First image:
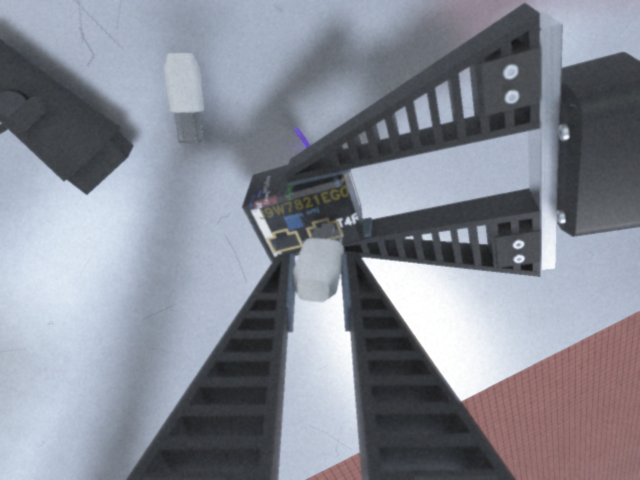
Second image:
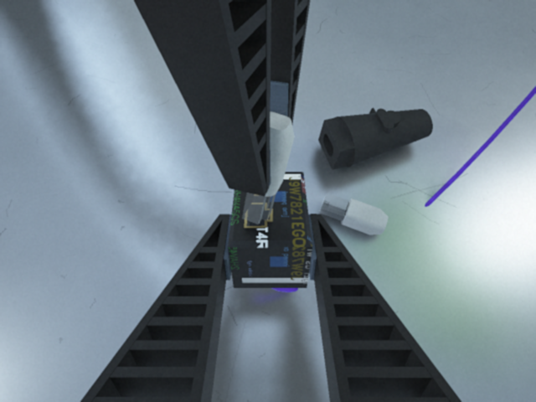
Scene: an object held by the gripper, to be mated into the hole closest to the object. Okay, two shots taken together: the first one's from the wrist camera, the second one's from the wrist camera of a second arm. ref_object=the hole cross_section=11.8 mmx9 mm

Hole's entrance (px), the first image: [324, 232]
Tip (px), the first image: [328, 235]
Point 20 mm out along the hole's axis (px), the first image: [323, 263]
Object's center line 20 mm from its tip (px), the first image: [321, 260]
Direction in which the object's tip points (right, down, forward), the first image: [0.14, -0.47, 0.87]
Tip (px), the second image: [255, 212]
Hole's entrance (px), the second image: [256, 214]
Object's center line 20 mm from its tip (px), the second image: [264, 170]
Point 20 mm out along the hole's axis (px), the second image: [254, 175]
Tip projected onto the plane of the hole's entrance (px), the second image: [255, 217]
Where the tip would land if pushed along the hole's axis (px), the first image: [328, 231]
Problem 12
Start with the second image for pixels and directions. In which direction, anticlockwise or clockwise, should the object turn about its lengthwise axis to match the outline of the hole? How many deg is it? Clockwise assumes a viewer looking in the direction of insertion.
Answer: 19 degrees anticlockwise
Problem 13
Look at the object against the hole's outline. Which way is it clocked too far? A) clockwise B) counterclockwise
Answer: A
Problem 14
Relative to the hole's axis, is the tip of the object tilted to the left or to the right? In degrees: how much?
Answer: 11 degrees left
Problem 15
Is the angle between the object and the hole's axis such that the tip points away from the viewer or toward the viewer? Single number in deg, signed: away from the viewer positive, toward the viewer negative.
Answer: -3
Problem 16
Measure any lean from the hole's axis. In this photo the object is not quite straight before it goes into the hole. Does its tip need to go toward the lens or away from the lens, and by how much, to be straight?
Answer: Away from the lens, 3°
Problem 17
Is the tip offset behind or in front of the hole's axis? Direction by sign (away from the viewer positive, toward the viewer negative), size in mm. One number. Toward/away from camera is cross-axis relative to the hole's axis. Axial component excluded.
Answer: -1.5
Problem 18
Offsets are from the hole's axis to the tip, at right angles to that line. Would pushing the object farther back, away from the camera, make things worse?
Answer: No
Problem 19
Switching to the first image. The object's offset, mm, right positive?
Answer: 1.4 mm
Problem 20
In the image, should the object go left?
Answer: Yes
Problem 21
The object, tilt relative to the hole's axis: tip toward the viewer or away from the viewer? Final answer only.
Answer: Away
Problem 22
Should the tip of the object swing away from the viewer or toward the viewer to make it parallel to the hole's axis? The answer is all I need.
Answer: Toward
